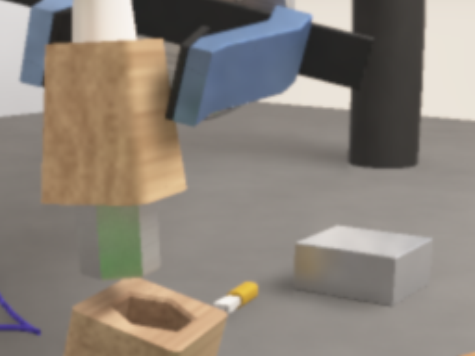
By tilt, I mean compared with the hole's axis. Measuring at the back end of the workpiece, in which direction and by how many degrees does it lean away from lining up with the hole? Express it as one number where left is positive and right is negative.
+16°
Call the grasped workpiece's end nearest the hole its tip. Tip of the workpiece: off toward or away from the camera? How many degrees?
Toward, 9°
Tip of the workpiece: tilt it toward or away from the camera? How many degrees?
Away, 9°
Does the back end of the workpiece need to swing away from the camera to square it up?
No
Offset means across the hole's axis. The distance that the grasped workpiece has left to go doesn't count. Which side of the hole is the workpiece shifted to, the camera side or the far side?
The far side, 3.7 mm.
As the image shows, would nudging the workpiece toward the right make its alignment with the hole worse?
No
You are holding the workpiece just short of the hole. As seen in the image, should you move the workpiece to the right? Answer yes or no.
Yes
